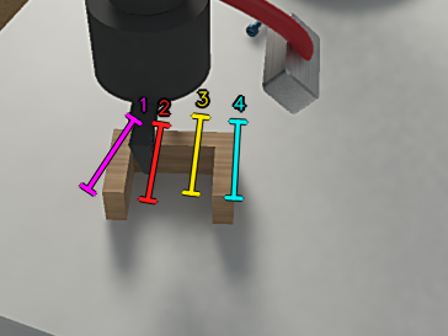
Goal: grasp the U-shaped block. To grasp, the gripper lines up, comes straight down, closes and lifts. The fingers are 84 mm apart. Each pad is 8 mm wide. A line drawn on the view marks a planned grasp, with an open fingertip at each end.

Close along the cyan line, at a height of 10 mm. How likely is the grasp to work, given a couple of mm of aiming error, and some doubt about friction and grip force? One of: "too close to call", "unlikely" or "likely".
unlikely
